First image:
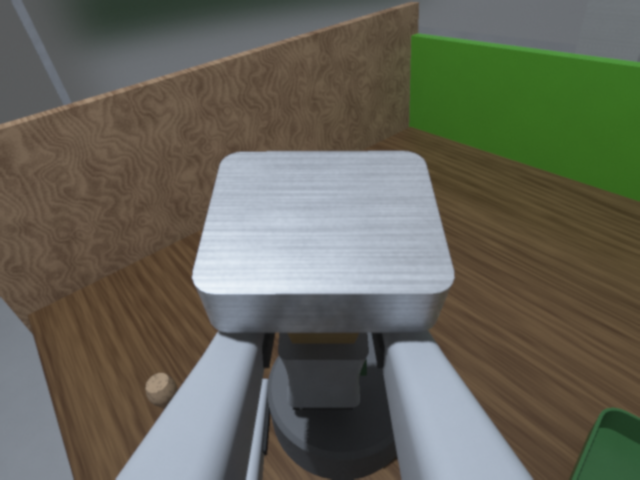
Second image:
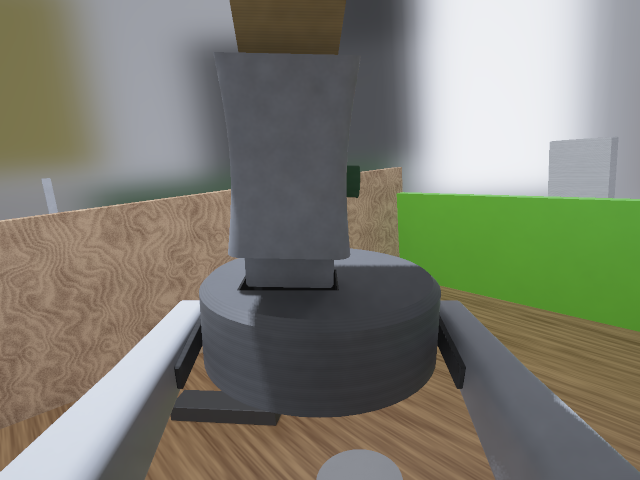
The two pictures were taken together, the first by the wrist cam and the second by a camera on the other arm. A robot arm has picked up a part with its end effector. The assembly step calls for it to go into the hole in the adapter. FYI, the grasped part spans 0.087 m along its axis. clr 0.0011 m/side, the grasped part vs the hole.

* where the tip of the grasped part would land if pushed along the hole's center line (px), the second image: (291, 280)
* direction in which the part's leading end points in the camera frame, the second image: [-0.02, 0.92, 0.39]
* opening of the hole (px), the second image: (290, 279)
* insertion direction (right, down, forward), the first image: [0.03, 0.77, 0.63]
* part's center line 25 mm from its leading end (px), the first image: (323, 358)
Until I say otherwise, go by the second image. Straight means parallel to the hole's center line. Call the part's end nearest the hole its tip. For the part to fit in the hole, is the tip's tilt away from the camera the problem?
Yes
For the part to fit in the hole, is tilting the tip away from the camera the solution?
No
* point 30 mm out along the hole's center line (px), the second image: (287, 133)
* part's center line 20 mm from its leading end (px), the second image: (290, 182)
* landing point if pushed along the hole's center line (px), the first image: (323, 392)
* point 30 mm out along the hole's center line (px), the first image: (320, 336)
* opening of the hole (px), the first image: (322, 390)
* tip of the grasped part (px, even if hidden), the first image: (323, 390)
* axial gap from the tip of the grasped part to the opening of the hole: 1.1 mm
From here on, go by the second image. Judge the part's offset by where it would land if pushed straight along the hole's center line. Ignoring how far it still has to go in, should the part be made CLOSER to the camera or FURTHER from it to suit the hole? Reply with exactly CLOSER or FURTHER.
FURTHER
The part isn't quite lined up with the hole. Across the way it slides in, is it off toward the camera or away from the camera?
toward
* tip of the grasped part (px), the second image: (291, 275)
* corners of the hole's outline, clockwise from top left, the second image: (249, 270), (335, 270), (337, 290), (238, 290)
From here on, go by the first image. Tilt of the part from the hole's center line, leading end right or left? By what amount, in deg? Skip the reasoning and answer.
1° left
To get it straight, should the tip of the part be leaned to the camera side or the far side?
Lean it 10° to the camera side.
